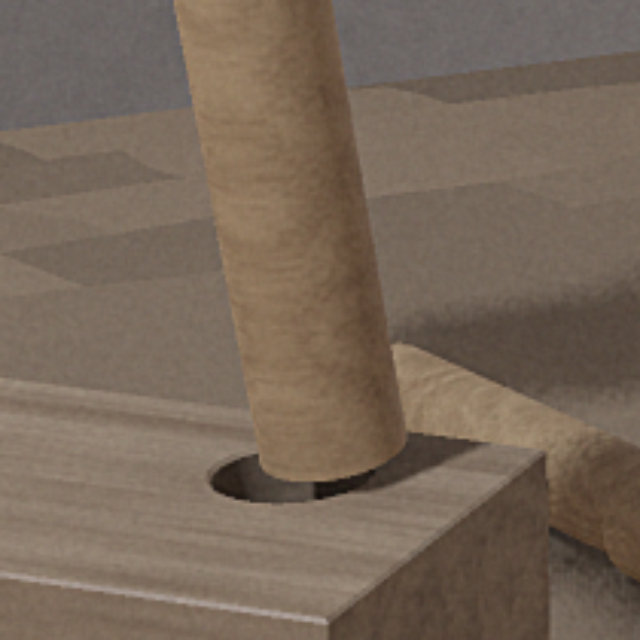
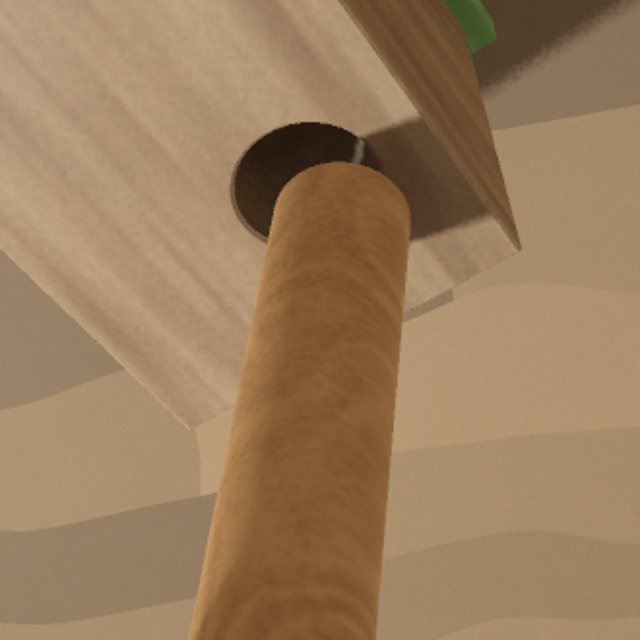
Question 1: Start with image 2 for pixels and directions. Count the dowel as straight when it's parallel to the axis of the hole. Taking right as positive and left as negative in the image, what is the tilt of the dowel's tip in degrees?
9°

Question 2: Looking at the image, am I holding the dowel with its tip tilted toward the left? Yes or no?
No

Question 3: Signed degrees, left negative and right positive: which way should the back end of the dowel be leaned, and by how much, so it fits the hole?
+9°

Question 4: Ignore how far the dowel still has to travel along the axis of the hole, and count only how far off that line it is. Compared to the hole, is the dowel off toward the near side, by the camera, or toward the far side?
Toward the far side, 2 mm.

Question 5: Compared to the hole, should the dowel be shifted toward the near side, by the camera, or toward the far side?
Toward the near side, 2 mm.

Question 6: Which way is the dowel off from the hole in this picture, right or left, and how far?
Right, 3 mm
